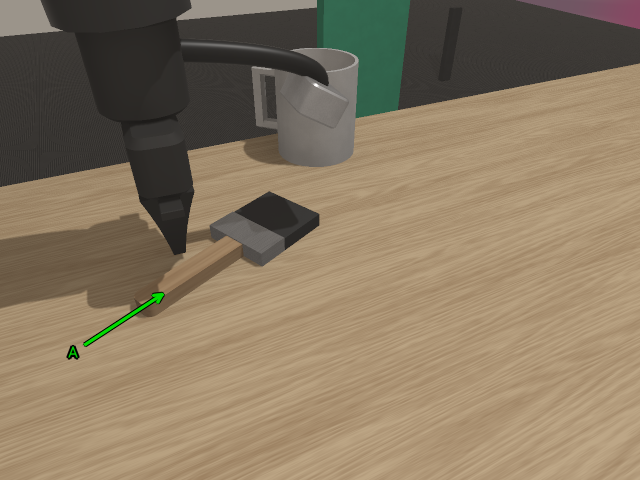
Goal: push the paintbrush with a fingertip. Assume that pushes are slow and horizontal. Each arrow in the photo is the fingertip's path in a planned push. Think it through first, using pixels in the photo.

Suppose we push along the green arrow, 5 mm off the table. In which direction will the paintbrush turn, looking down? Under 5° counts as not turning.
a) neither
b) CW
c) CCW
Center of mass: (243, 240)
Path: (85, 344) to (162, 294)
The line of the push goes through the center of mass.
That leaves almost no lever to turn it.
Answer: a
